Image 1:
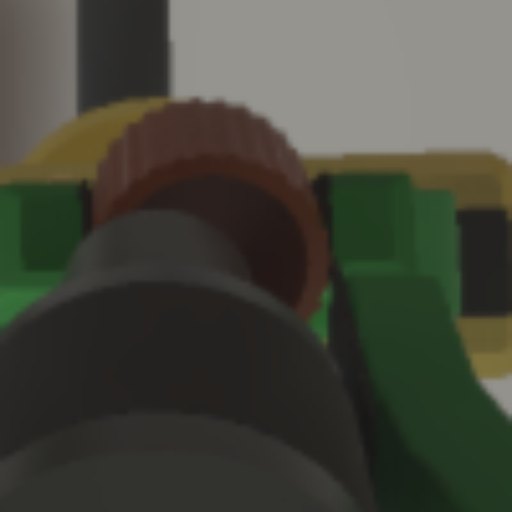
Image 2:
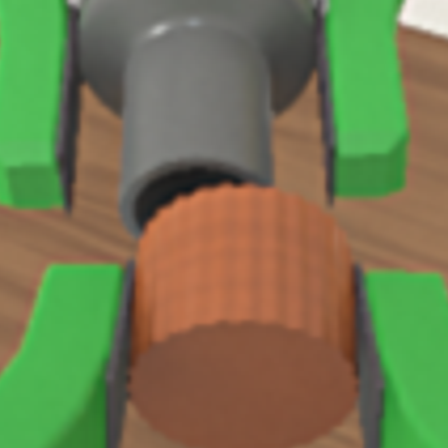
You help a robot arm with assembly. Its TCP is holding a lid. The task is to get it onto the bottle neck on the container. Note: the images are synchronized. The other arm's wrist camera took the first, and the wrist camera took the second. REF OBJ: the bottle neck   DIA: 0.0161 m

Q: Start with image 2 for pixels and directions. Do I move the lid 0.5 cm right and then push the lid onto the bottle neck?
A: No. That move goes the wrong way. Shift the lid 0.5 cm left. Then slide it straight on.
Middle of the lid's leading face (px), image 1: (210, 267)
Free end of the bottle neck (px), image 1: (156, 297)
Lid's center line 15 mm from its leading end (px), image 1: (200, 204)
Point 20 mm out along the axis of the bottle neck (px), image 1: (156, 205)
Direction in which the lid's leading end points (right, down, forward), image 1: [0.02, 0.31, -0.95]
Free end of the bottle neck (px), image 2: (197, 211)
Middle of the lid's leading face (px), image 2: (244, 258)
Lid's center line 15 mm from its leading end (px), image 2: (242, 387)
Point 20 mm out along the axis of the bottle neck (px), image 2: (196, 378)
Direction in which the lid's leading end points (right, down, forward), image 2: [0.02, -0.70, 0.71]
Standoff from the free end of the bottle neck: 0.6 cm
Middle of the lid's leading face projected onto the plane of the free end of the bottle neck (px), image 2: (243, 210)
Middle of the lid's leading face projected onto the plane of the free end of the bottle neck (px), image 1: (212, 298)
